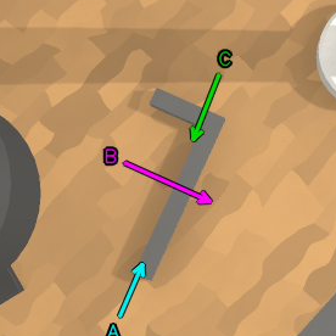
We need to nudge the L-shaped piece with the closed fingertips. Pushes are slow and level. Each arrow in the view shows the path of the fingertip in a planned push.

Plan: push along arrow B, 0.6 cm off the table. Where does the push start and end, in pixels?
From (125, 163) to (209, 201)

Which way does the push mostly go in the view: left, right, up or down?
right

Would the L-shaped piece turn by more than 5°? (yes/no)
yes
